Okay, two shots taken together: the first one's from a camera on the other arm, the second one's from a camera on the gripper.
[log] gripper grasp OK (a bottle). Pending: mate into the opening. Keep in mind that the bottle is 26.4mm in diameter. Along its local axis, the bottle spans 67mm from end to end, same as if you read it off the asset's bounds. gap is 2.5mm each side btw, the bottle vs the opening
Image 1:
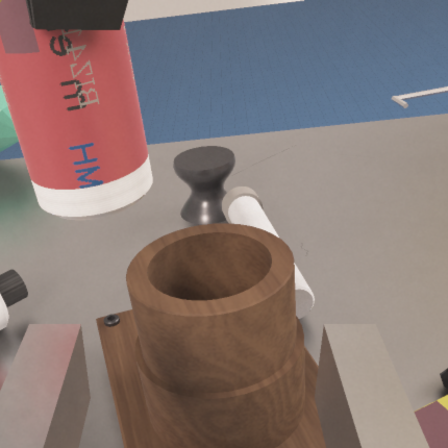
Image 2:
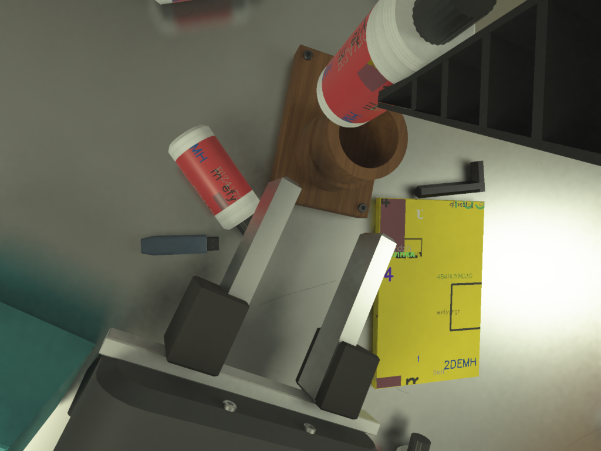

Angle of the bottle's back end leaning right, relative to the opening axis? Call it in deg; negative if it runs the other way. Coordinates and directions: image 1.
-1
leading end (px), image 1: [97, 196]
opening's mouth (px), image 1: [209, 263]
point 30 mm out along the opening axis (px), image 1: [194, 149]
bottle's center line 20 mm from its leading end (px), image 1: [76, 110]
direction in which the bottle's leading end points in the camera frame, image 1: [0.12, 0.80, 0.59]
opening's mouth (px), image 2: [369, 135]
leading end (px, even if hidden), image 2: [346, 95]
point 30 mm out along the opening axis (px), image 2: [405, 117]
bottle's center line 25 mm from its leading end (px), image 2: [376, 69]
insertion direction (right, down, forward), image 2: [-0.26, -0.03, 0.96]
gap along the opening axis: 22.0 mm
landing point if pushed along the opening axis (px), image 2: [327, 112]
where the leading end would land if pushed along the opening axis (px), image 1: [116, 275]
